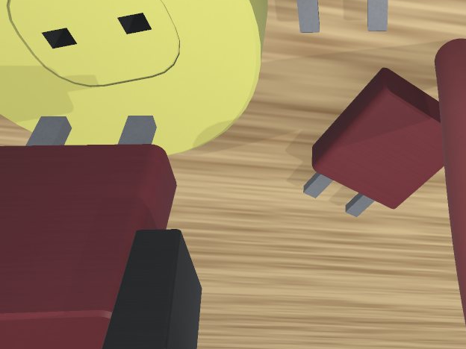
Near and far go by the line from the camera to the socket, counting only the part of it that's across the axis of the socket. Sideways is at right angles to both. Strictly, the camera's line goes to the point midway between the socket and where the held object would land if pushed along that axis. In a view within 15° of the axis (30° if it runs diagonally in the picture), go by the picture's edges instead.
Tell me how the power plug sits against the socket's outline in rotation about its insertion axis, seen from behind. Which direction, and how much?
Clockwise, 12 degrees

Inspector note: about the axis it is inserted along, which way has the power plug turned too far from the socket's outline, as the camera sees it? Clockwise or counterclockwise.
clockwise

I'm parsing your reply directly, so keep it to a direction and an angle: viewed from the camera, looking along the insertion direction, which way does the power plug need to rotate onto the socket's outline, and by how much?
counterclockwise 12°

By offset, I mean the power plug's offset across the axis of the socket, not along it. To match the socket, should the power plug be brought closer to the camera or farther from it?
Closer

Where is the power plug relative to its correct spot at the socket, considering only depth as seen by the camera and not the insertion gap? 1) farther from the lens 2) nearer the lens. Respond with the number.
1

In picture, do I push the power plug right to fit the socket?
No

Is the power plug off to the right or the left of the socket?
It's off to the right.
